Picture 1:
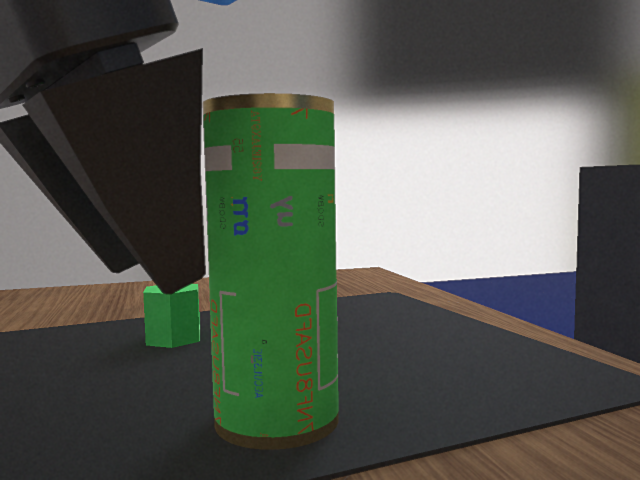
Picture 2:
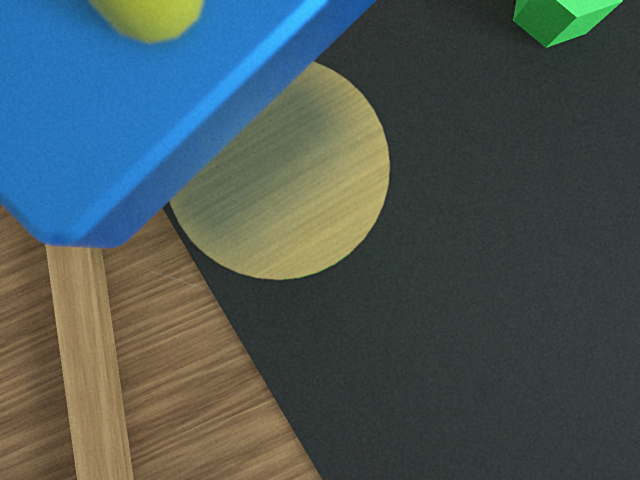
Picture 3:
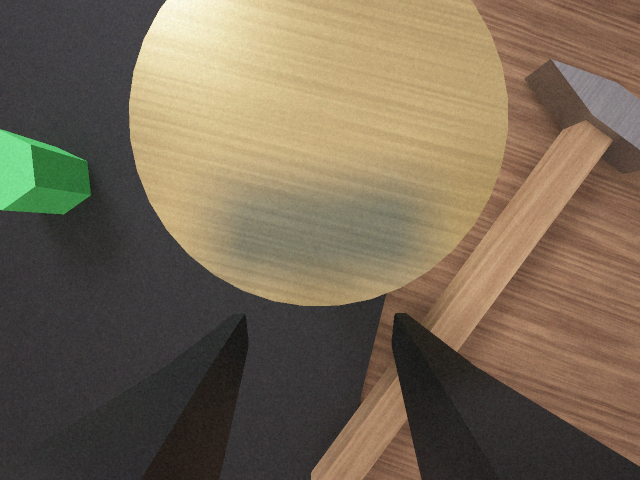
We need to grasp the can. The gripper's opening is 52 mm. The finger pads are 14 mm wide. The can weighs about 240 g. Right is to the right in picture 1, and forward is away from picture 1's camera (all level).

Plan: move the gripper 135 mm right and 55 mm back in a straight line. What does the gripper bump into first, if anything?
The can
